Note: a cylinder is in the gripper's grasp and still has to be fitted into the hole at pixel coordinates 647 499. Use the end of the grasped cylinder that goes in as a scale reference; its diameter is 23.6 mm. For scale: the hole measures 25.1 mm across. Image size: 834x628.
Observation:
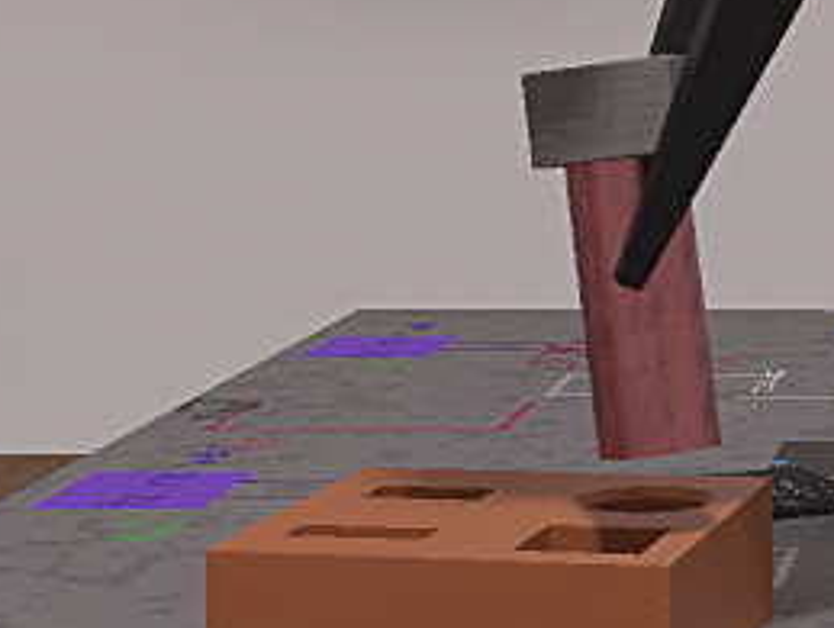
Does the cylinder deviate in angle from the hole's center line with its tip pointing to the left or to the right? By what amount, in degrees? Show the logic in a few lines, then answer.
Tip at (660, 451)
50 mm back along its center line: (628, 190)
If it were straight, that would be at (657, 189)
The difference has a component of 28.6 px to the left
At about 5.25 px/mm, that's 28.6 / 5.25 = 5.4 mm
Its upper end leans asin(5.4 / 50) = 6° that way, so its tip points to the right
So: Right, 6 degrees
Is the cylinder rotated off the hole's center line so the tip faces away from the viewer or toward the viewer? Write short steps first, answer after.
If it were straight, the cylinder would be seen about 80° from end-on
It's seen about 85° from end-on
Its upper end leans 85 - 80 = 5° away from the viewer, so its tip points toward the viewer
So: Toward
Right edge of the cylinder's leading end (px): (721, 443)
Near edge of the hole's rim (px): (647, 511)
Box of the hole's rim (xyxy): [585, 488, 708, 511]
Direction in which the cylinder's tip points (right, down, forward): [0.12, 0.99, -0.06]
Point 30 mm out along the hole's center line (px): (645, 351)
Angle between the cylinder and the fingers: 30 degrees
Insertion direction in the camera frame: [0.01, 1.00, 0.03]
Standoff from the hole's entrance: 15.7 mm
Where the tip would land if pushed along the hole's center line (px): (661, 533)
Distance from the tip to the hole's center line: 35.1 mm
